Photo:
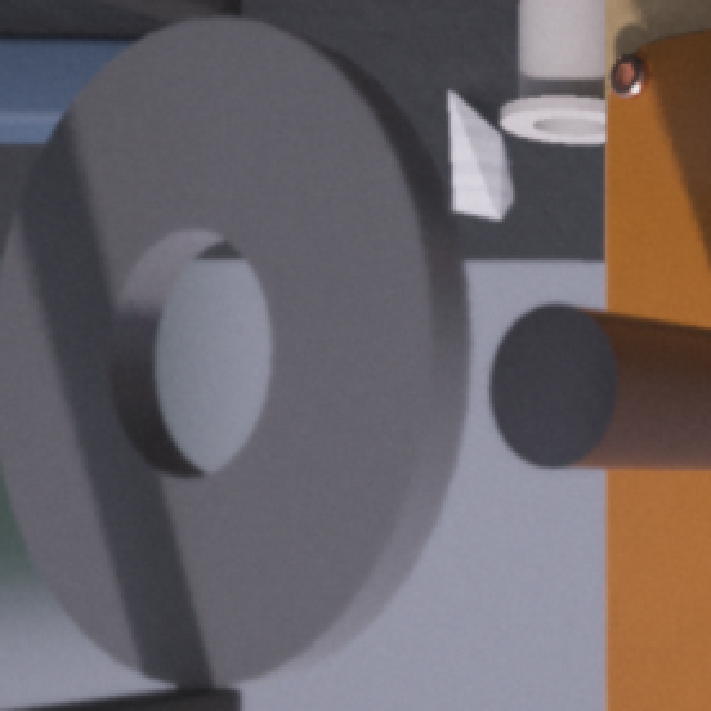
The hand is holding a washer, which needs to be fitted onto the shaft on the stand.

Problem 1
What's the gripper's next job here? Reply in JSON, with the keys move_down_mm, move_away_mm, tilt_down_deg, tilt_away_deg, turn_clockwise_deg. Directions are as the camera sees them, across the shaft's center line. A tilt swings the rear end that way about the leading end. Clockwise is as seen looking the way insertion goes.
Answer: {"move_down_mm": 0.0, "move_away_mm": 0.0, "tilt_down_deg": 0, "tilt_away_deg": 0, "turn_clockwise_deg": 0}
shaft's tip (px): (551, 386)
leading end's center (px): (232, 358)
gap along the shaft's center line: 39 mm
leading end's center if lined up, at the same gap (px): (233, 358)
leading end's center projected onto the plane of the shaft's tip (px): (551, 386)
